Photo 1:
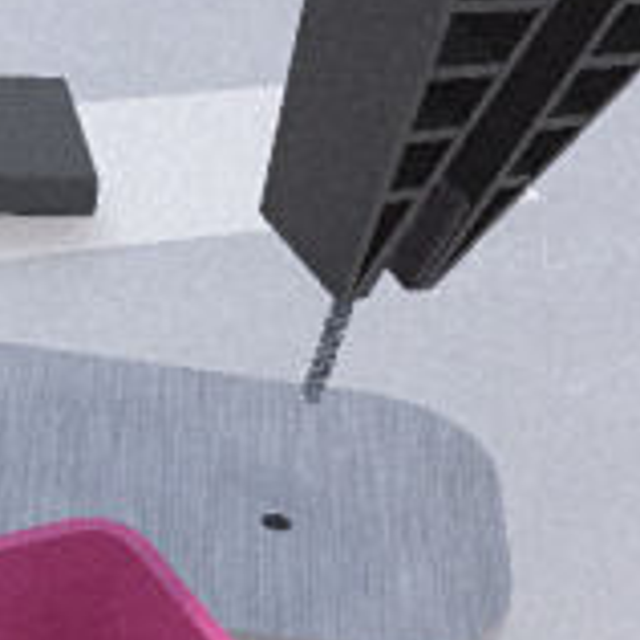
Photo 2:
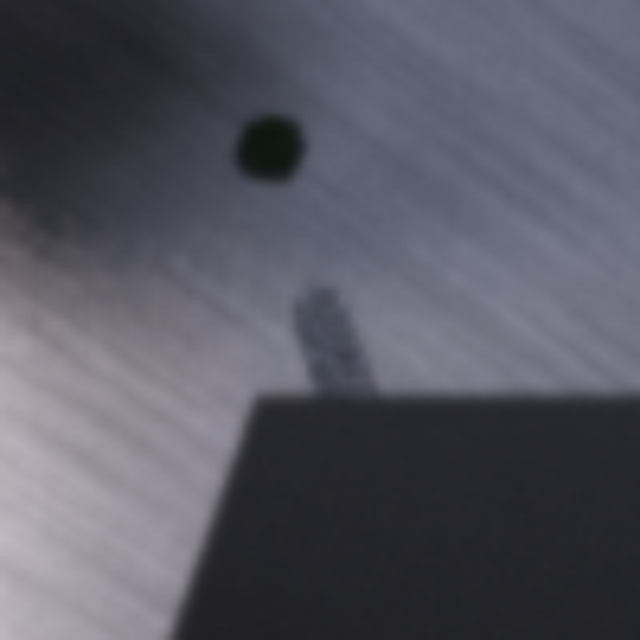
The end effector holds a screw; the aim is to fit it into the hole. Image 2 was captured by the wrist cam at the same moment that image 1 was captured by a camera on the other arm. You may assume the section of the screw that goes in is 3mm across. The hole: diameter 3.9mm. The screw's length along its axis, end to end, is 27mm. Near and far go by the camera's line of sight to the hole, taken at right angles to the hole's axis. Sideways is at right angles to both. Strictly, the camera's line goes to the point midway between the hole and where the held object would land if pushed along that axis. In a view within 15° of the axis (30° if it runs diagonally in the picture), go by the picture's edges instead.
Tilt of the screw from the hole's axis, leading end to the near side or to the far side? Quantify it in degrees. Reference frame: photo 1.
Near side, 7°
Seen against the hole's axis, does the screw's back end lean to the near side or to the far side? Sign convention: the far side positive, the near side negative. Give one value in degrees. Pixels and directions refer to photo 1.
+7
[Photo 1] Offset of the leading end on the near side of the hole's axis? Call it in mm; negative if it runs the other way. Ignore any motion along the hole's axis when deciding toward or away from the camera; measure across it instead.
+1
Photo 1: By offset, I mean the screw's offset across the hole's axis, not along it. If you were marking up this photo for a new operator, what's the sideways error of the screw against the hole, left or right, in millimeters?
Right, 1 mm
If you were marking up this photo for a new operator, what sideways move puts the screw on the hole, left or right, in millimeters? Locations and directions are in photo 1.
Left, 1 mm
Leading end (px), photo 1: (310, 399)
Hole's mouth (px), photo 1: (276, 520)
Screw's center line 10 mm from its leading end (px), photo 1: (333, 329)
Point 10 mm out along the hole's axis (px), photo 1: (290, 459)
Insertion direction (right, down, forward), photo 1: [-0.12, 0.76, 0.64]
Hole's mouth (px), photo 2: (271, 151)
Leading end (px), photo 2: (317, 306)
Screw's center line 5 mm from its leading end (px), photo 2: (338, 367)
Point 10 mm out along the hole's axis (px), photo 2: (304, 222)
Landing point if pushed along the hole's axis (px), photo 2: (251, 153)
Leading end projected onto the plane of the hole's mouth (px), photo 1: (282, 525)
